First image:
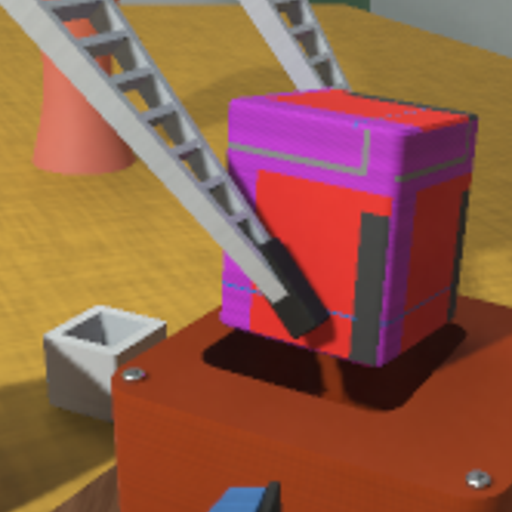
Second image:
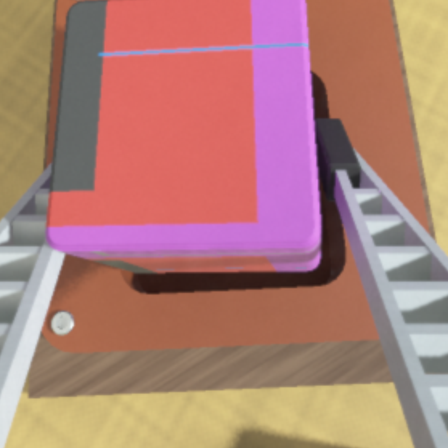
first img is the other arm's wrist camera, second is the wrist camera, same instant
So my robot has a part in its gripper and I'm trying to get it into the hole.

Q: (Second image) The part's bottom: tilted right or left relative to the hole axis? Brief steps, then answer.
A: Bottom at (220, 171)
30 mm back along its center line: (198, 137)
If it were straight, that would be at (214, 135)
The difference has a component of 16.2 px left
At about 5.75 px/mm, that's 16.2 / 5.75 = 2.8 mm
Its top leans asin(2.8 / 30) = 5° that way, so its bottom points right
So: right
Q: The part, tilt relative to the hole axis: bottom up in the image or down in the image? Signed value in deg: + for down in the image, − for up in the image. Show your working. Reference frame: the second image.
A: Bottom at (220, 171)
30 mm back along its center line: (198, 137)
If it were straight, that would be at (214, 135)
The difference has a component of 2.1 px down in the image
At about 5.69 px/mm, that's 2.1 / 5.69 = 0.4 mm
Its top leans asin(0.4 / 30) = 1° that way, so its bottom points up in the image
So: -1
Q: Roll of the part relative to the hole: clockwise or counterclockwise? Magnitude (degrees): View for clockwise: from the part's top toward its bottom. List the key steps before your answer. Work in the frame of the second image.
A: Across its bottom, its midline runs from (132, 173) to (310, 168)
Matched to the hole, that would run from (132, 177) to (310, 165)
So it's rolled about 2° clockwise
So: clockwise, 2°
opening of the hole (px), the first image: (340, 343)
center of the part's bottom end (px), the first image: (342, 320)
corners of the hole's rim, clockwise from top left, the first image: (188, 360), (301, 284), (475, 328), (391, 418)
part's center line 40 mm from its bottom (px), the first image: (357, 143)
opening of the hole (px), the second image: (228, 173)
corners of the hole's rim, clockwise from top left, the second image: (122, 76), (323, 65), (350, 285), (118, 295)
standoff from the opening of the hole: 4.8 mm
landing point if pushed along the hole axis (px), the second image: (220, 175)
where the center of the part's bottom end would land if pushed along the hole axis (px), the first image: (342, 339)
